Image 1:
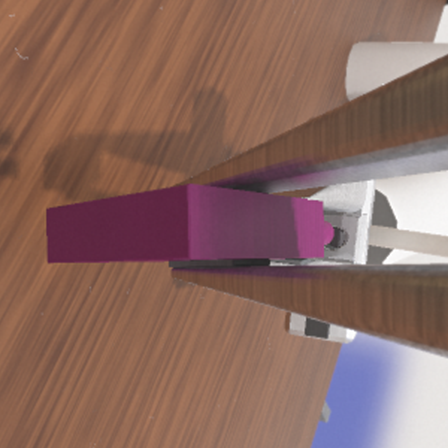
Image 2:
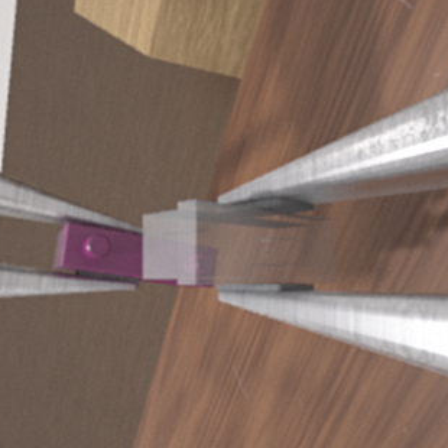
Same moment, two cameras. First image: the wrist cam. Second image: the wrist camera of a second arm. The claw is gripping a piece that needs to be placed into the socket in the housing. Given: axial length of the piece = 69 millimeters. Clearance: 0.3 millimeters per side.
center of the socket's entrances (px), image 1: (282, 233)
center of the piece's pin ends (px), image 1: (273, 236)
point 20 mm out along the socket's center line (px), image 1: (270, 234)
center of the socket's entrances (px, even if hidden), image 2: (216, 250)
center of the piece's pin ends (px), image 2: (154, 254)
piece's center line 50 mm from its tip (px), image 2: (127, 259)
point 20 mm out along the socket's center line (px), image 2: (175, 253)
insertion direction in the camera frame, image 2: [0.70, 0.01, -0.72]
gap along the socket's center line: 28 mm
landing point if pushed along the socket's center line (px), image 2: (208, 251)
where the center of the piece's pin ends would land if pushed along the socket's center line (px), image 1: (289, 235)
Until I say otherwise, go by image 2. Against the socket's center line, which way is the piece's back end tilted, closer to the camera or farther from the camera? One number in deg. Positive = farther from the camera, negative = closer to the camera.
23
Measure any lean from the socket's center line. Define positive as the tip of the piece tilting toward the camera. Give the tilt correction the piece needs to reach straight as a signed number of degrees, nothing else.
-23
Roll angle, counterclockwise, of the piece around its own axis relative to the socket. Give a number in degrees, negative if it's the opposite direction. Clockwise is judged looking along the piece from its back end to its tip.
8
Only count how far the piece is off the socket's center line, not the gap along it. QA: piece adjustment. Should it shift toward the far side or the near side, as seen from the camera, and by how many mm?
Far side, 3 mm
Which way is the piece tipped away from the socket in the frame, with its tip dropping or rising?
rising
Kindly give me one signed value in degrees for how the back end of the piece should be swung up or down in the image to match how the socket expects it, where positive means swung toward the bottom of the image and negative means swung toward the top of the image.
-2°
